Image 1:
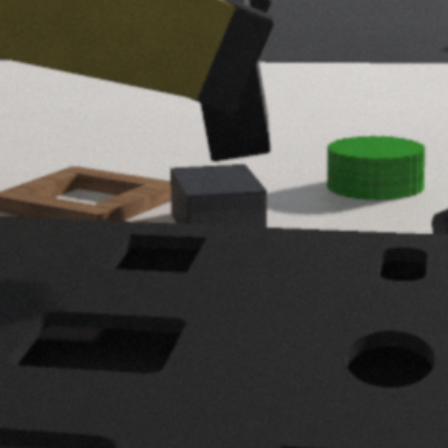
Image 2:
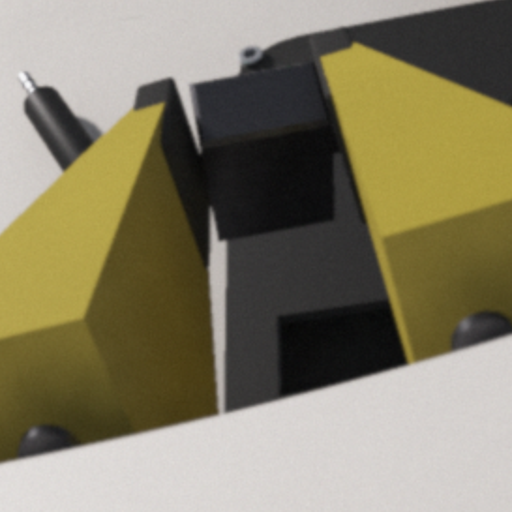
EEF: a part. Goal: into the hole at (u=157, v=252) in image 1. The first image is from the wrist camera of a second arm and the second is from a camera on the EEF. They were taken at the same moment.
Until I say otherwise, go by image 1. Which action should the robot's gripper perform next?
Tilt the part's tail end 9° to the right and 8° away from the viewer, pivoting on its leading end. Roll it 8° clockwise, as seen from its tail end. Shift the part 17.5 mm to the left and 4.9 mm toward the viewer. Then guide it straight in.
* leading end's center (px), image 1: [241, 141]
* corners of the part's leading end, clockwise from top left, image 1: [215, 129], [265, 121], [268, 154], [215, 162]
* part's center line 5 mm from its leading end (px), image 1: [237, 119]
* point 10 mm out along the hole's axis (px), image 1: [156, 206]
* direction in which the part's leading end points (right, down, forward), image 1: [0.20, 0.90, 0.39]
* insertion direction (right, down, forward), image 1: [0.03, 0.96, 0.27]
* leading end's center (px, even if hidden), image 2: [270, 203]
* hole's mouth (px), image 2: [344, 345]
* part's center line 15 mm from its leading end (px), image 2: [264, 153]
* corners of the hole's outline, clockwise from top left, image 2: [276, 315], [407, 296], [417, 377], [278, 396]
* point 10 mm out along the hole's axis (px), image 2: [334, 315]
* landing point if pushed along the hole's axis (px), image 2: [297, 277]
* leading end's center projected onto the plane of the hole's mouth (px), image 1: [241, 244]
